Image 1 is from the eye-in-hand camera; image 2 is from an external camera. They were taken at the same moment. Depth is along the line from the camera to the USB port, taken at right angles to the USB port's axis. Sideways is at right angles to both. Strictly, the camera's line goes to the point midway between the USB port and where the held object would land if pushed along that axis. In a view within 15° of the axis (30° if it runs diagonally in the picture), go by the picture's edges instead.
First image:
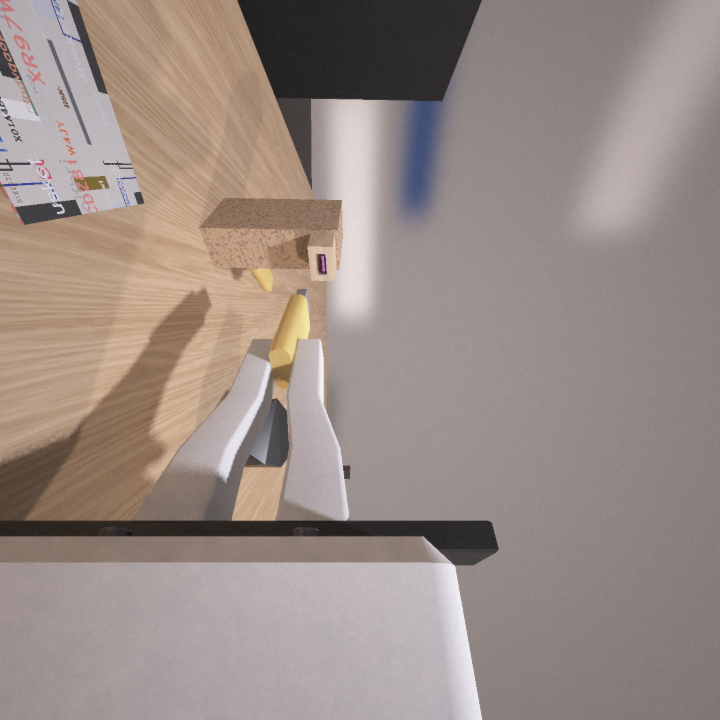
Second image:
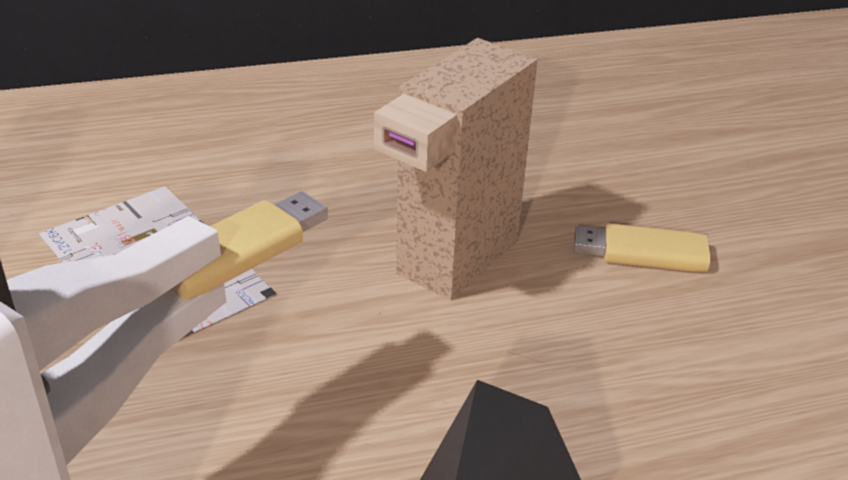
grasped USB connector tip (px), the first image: (303, 300)
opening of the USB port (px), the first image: (321, 264)
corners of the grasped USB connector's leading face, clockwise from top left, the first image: (297, 288), (307, 288), (310, 311), (300, 311)
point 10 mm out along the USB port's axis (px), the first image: (319, 274)
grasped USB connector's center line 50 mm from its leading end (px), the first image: (282, 368)
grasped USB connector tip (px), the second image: (315, 204)
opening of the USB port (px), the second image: (399, 142)
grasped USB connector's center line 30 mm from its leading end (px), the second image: (232, 246)
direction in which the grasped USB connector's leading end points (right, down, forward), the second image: [0.71, -0.41, 0.58]
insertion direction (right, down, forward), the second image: [0.59, -0.48, 0.65]
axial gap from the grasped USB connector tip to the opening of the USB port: 37.6 mm
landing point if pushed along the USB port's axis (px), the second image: (393, 151)
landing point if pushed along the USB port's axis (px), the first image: (313, 260)

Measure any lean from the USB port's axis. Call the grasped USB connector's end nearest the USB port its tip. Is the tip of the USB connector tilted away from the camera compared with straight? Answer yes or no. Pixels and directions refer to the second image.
no

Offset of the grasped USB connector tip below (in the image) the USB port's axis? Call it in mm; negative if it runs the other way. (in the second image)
1.2

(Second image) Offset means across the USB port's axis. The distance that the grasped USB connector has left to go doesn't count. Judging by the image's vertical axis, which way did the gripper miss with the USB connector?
Down

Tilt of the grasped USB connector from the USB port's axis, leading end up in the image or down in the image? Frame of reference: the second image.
down

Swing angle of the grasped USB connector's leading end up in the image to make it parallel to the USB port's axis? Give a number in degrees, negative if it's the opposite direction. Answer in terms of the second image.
6

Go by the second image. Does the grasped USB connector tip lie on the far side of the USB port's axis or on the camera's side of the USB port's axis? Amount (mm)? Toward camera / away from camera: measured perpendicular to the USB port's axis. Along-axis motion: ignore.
far side, 5.2 mm
